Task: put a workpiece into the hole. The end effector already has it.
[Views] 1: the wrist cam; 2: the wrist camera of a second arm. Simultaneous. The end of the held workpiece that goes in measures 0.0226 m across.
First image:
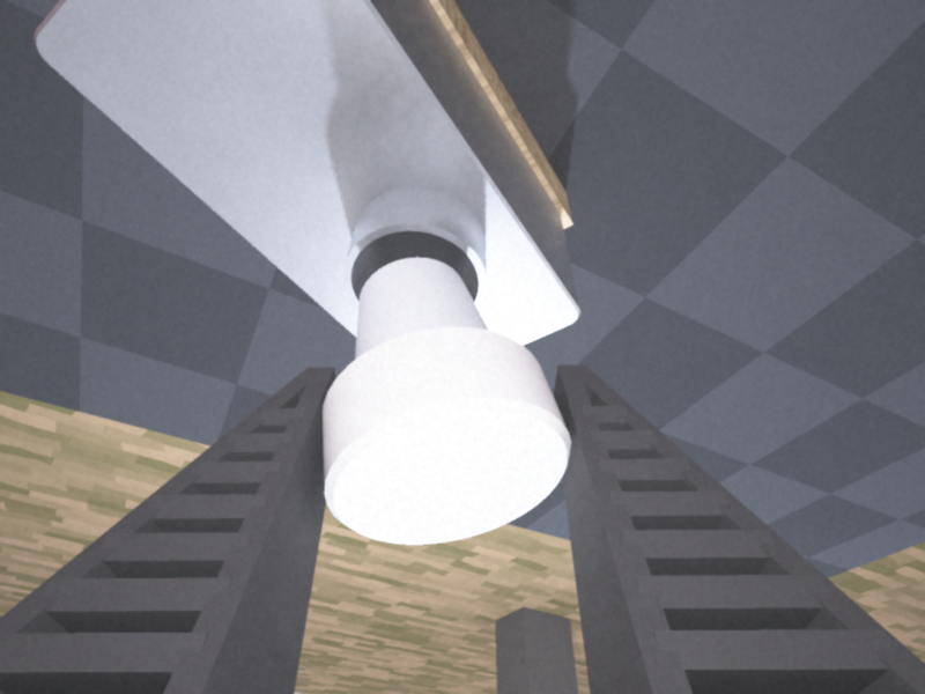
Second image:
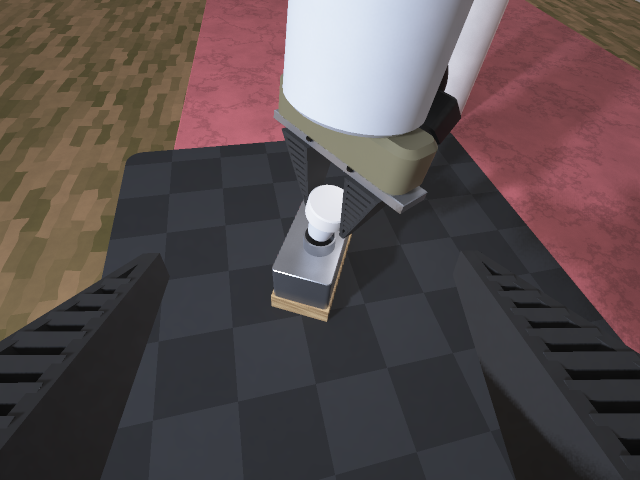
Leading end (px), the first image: (413, 302)
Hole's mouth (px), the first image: (415, 285)
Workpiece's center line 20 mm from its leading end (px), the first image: (432, 388)
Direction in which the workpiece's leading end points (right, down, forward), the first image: [-0.20, -0.69, 0.69]
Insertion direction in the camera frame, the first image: [0.02, -0.72, 0.70]
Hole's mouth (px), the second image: (319, 234)
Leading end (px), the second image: (320, 230)
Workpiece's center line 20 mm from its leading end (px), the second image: (326, 216)
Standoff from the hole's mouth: 4.5 mm
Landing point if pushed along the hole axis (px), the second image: (319, 234)
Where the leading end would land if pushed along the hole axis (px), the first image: (415, 285)

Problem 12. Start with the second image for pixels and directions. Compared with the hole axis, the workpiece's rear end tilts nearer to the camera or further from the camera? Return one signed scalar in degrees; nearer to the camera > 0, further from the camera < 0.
8

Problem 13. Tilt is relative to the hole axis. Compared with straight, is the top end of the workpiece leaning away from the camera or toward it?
Toward

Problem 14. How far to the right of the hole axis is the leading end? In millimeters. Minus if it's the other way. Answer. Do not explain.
-0.1

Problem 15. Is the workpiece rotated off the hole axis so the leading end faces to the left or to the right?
Left

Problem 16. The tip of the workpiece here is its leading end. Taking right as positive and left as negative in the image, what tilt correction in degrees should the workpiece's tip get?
9°
